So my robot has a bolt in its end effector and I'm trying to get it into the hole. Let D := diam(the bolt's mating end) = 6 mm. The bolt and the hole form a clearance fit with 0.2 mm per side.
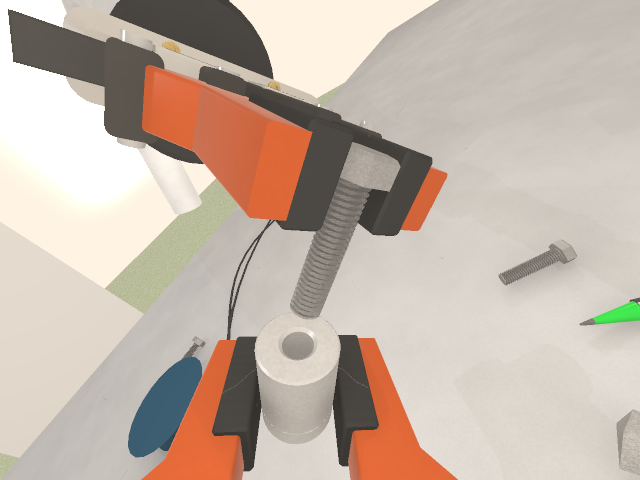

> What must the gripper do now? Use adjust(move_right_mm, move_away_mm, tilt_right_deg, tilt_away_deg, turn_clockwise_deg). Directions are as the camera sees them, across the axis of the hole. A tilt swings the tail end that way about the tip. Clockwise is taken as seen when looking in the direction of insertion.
adjust(-1.2, -0.5, -16, -8, 0)
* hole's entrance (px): (298, 342)
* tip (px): (305, 308)
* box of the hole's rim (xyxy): [281, 329, 314, 356]
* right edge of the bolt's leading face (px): (320, 312)
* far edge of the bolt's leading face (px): (304, 298)
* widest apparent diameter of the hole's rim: 32 px
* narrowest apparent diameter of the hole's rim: 27 px
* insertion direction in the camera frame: [-0.05, 0.84, 0.55]
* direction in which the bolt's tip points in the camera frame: [-0.31, 0.86, 0.40]
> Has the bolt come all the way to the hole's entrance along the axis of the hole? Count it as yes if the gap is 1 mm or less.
no
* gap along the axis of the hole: 9.0 mm
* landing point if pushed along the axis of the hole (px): (304, 340)
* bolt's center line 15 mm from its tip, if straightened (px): (306, 239)
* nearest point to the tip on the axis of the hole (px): (298, 310)
